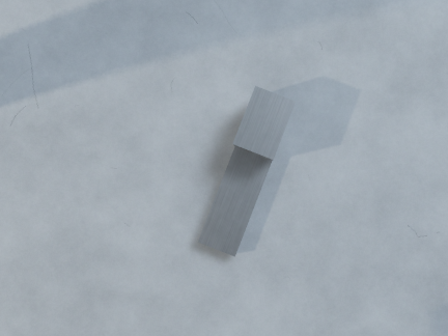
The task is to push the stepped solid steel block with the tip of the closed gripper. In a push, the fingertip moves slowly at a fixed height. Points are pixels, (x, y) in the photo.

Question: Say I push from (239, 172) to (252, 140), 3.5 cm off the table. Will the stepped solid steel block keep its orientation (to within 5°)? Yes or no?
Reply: Yes
